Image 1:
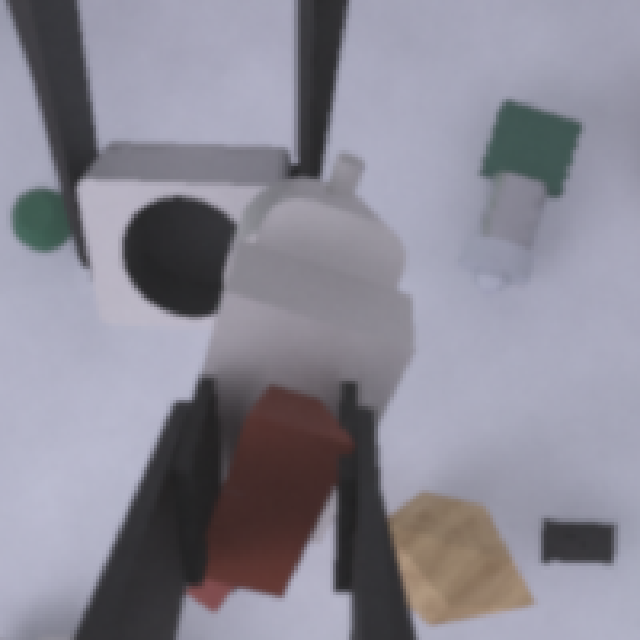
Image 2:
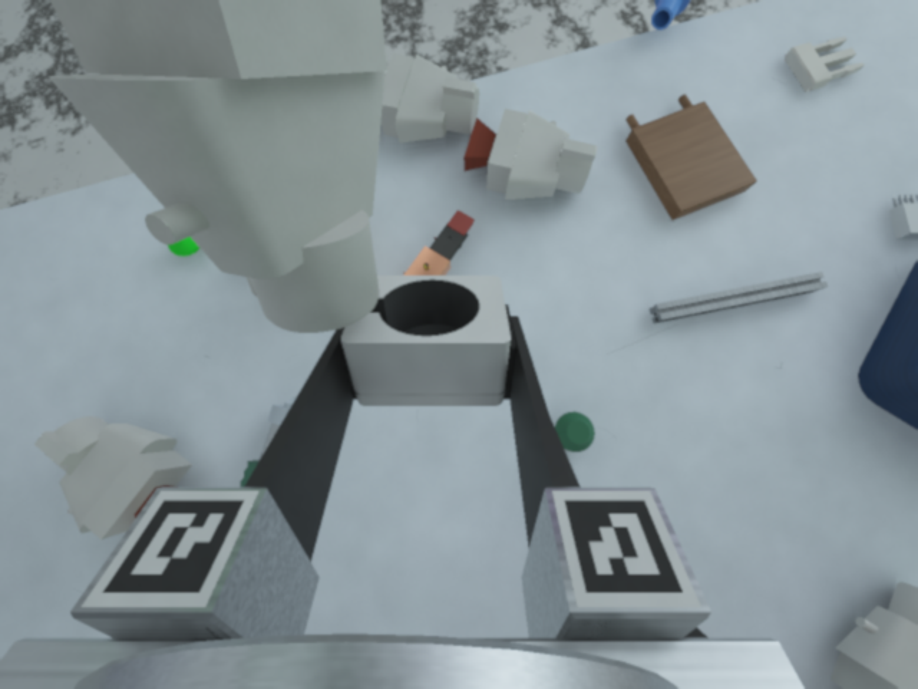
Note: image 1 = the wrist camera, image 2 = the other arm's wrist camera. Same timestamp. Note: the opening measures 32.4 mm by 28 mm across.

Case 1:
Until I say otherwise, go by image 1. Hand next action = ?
Twist the gripped insert 17° counterclockwise, as seen from its tail end. Shift the gripped insert 22.8 mm left and 14.1 mm away from the camera. Then push it straight in.
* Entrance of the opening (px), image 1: (186, 260)
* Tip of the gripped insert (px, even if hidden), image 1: (305, 242)
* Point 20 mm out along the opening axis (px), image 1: (169, 305)
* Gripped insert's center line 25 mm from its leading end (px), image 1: (296, 306)
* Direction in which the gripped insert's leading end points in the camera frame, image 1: [0.05, -0.67, 0.74]
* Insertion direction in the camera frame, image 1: [0.04, -0.65, 0.76]
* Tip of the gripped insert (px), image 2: (324, 302)
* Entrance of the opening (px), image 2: (429, 304)
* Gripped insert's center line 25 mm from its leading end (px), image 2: (298, 199)
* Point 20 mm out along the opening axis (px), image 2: (425, 236)
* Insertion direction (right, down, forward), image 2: [0.00, 0.77, 0.64]
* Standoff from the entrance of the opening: 5.9 mm
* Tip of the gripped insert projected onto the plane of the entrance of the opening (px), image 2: (329, 321)
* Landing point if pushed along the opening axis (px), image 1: (306, 230)
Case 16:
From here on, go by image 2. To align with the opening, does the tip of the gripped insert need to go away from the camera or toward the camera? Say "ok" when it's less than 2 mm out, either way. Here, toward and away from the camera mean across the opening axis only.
ok
